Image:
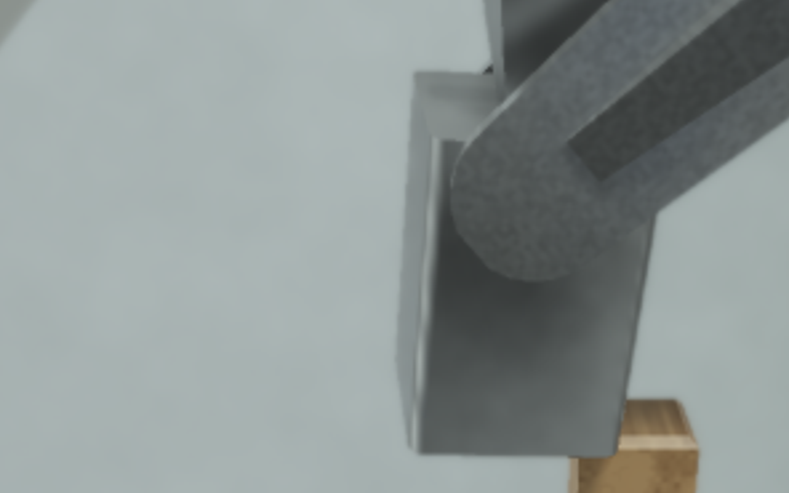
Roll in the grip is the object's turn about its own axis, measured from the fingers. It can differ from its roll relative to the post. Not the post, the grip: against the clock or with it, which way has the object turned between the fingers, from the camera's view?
against
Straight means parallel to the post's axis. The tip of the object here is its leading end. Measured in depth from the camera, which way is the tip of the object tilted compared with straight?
Away from the camera
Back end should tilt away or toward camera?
away
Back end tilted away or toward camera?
toward
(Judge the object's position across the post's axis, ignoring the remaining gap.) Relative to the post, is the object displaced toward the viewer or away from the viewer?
Toward the viewer
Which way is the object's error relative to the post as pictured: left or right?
Left
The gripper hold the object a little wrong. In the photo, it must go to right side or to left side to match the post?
Right side
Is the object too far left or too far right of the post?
left
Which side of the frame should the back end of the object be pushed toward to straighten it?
Left
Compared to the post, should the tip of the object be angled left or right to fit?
Right.
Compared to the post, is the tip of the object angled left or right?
Left.
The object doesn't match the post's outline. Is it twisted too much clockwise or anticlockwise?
anticlockwise
